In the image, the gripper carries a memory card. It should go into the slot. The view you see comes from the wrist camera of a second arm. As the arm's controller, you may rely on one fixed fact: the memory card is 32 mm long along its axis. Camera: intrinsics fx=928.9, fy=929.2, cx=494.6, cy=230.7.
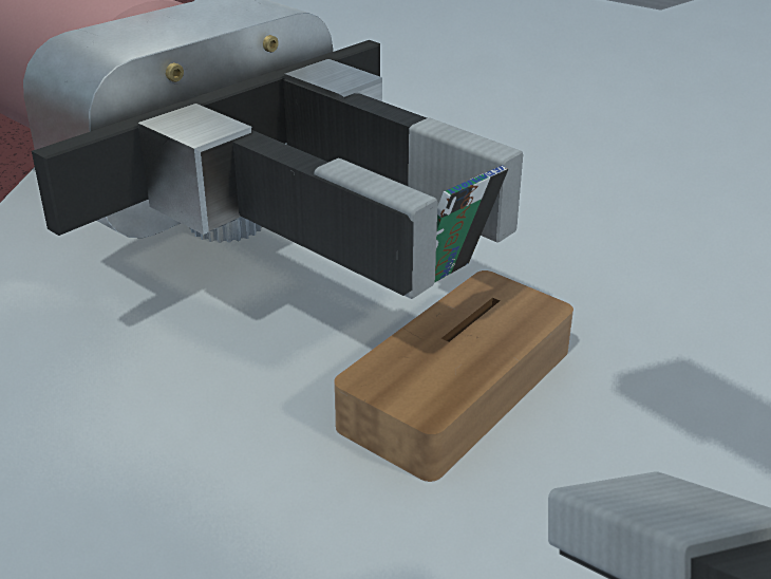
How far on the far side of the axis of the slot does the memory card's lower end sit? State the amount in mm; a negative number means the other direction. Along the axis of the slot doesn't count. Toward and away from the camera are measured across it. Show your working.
Bottom at (438, 277), slot at (471, 319)
Gap along the axis ≈ 15.6 mm
Pushed straight in, it lands at (436, 326)
Its miss has a component of 8.7 px towards the camera
Scale that way ≈ 2.17 px/mm
Offset = 8.7 / 2.17 = 4.0 mm
=> -4.0
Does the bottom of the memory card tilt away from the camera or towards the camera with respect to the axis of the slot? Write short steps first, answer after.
If it were straight, the memory card would be seen about 57° from end-on
It's seen about 52° from end-on
Its rear end leans 57 - 52 = 5° towards the camera, so its bottom points away from the camera
=> away
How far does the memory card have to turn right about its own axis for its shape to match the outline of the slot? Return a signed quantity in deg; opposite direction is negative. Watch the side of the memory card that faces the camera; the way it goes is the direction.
2
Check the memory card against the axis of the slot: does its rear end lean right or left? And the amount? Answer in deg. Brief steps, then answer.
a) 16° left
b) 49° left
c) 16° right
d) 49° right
Bottom at (438, 277)
30 mm back along its center line: (474, 186)
If it were straight, that would be at (442, 174)
The difference has a component of 33.3 px right
At about 4.12 px/mm, that's 33.3 / 4.12 = 8.1 mm
Its rear end leans asin(8.1 / 30) = 16° that way, so its bottom points left
=> c
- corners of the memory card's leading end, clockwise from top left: (405, 291), (462, 259), (468, 264), (411, 296)
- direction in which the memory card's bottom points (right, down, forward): [-0.33, 0.76, 0.56]
